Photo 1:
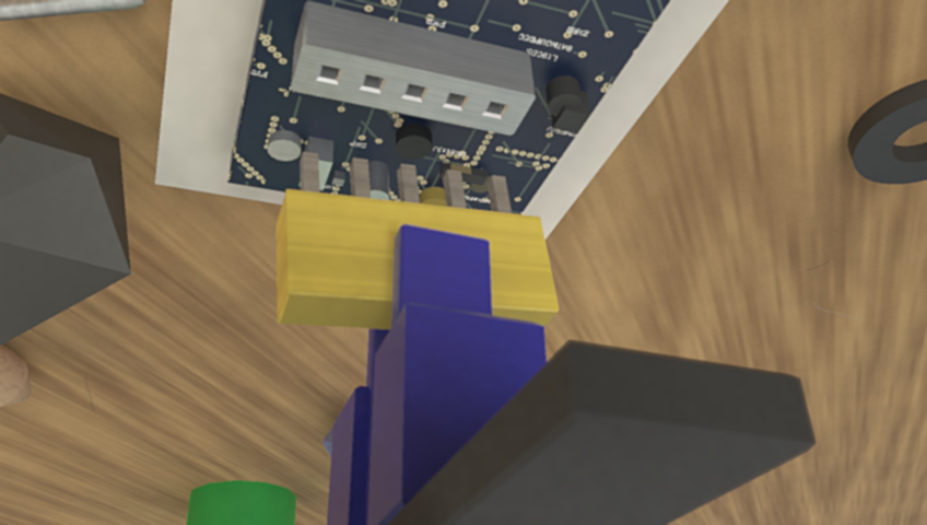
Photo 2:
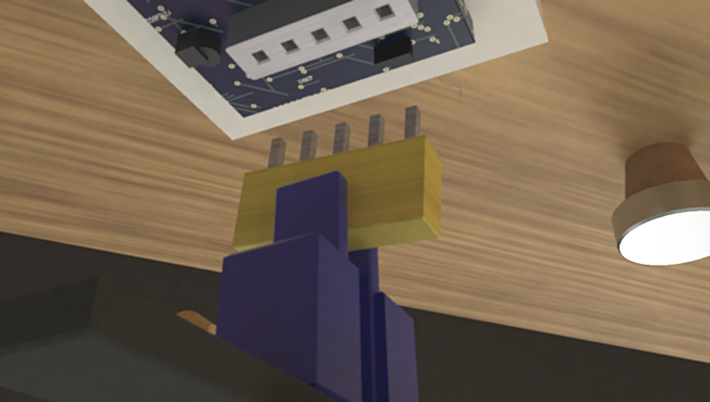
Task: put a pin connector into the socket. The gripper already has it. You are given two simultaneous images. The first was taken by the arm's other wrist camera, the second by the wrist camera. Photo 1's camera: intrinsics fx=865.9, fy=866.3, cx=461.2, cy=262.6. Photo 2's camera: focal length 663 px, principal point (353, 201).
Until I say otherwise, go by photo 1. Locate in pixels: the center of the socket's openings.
(415, 93)

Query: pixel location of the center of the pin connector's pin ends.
(406, 169)

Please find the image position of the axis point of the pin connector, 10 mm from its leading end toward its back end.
(411, 219)

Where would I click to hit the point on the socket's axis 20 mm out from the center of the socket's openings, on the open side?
(416, 179)

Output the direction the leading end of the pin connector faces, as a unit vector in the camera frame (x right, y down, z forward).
[-0.12, -0.85, 0.52]

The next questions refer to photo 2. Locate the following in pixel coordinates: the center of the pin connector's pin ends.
(343, 125)

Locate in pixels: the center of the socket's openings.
(319, 36)

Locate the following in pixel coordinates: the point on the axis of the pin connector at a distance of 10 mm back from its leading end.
(339, 165)

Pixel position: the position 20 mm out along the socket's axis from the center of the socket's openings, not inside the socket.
(316, 104)

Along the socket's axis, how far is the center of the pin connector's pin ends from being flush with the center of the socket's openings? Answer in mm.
22.9 mm

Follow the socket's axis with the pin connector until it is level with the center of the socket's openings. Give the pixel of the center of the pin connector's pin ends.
(344, 47)

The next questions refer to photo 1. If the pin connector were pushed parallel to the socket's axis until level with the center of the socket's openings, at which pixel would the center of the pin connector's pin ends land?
(404, 67)

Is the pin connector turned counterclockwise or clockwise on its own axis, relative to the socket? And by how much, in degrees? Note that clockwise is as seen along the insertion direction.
0.0°

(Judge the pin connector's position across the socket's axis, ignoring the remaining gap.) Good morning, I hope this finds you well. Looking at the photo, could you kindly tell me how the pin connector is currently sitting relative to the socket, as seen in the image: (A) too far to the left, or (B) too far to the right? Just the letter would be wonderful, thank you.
A

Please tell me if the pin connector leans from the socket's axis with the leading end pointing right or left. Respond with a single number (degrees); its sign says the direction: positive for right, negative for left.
-4.3

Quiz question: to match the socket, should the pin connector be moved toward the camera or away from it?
Away from it

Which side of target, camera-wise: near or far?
Near.
